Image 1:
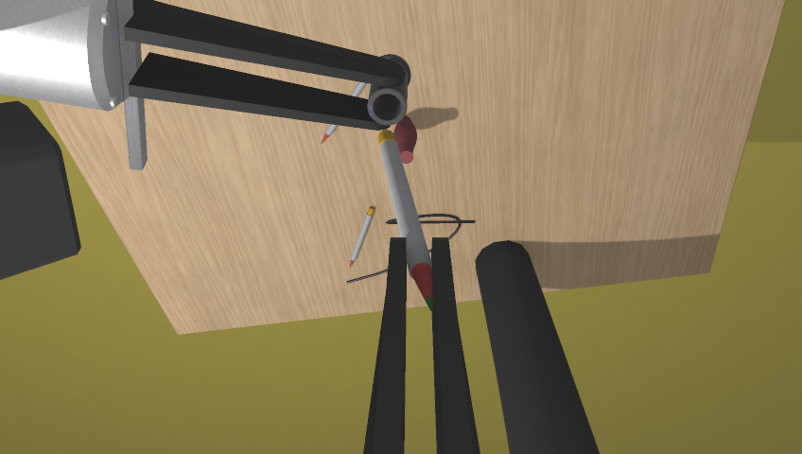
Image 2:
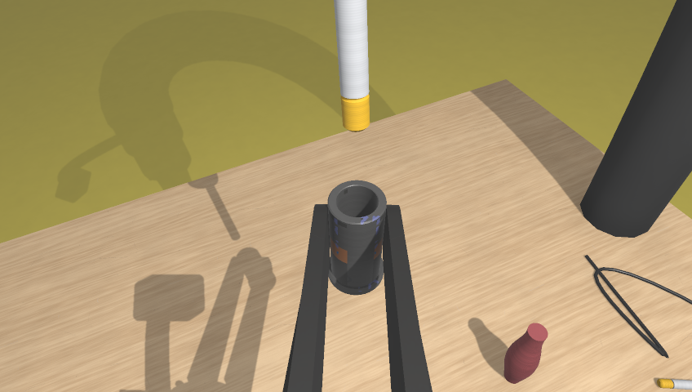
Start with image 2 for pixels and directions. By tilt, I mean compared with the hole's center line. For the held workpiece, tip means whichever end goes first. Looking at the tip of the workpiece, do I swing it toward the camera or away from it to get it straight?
Away
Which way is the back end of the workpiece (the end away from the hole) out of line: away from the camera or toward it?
Away from the camera
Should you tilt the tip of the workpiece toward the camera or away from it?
away
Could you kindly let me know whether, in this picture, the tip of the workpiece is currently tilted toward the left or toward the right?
The tip is tilted toward the right.
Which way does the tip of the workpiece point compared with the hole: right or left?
Right
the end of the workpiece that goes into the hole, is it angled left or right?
right
